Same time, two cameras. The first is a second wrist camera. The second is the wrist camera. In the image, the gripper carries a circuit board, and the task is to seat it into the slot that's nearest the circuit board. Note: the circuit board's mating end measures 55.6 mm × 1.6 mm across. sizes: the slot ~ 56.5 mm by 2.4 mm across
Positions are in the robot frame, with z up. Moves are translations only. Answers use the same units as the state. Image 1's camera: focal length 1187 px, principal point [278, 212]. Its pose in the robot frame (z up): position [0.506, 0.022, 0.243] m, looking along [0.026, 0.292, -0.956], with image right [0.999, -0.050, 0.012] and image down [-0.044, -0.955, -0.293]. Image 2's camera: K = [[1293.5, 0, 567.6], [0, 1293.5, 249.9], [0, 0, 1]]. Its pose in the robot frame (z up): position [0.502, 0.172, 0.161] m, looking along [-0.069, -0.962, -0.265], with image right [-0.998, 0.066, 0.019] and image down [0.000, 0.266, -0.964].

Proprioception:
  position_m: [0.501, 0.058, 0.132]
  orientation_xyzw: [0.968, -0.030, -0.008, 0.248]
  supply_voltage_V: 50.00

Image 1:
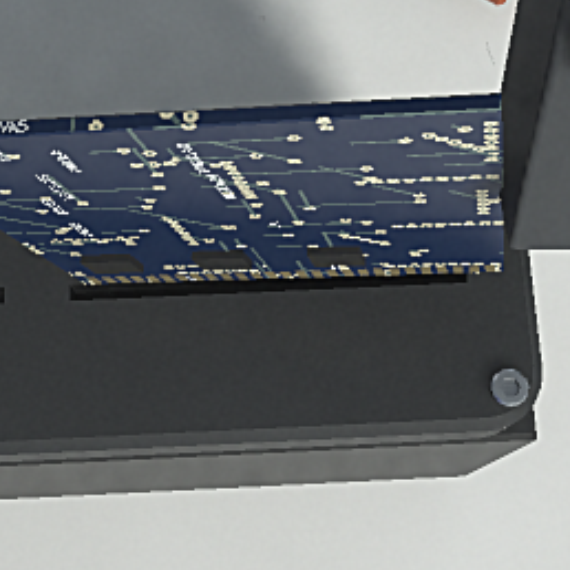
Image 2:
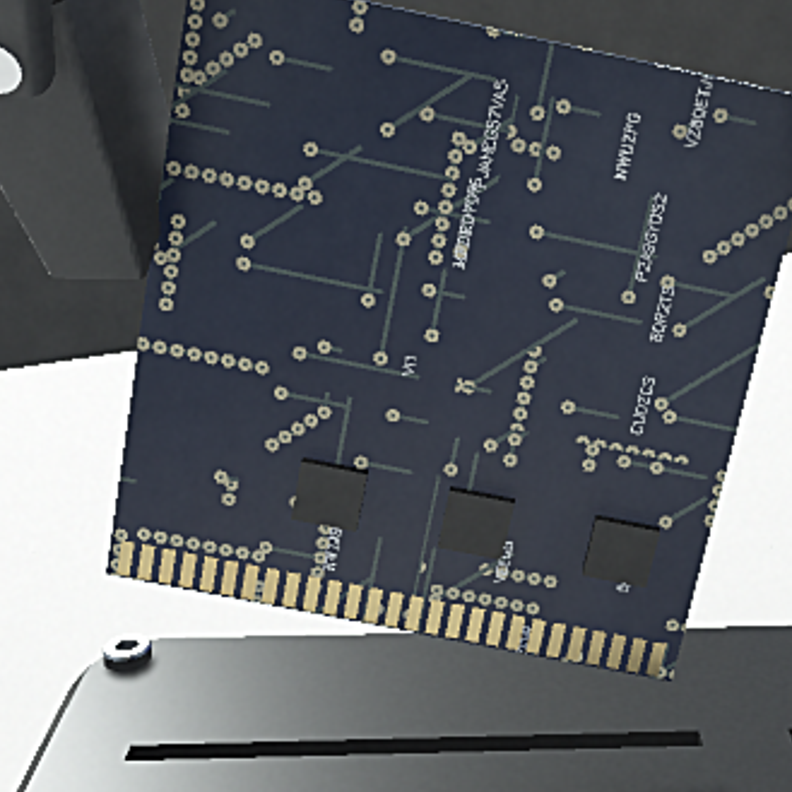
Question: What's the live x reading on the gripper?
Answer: 0.501

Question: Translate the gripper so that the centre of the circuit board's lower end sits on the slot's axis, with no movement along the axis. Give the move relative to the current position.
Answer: [-0.002, 0.002, 0.000]

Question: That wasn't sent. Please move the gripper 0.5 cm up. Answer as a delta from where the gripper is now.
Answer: [0.000, 0.000, 0.005]
